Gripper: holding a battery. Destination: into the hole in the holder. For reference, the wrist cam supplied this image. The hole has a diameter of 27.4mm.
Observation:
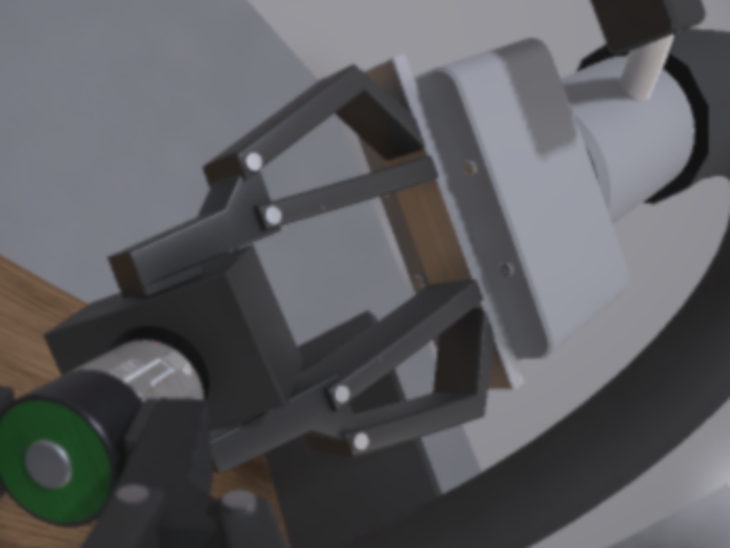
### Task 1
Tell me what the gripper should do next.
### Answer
Tilt the battery's tail end 4.4° right and 4.9° toward the bottom of the picture, pivoting on its tip. Shift the battery 2.0 mm left. Then guide it straight in.
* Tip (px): (150, 393)
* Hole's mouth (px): (155, 378)
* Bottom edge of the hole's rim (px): (158, 427)
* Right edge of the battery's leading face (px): (203, 399)
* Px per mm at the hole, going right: 3.9
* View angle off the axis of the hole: 26.3°
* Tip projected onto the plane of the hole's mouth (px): (163, 378)
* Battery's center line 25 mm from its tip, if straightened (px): (116, 435)
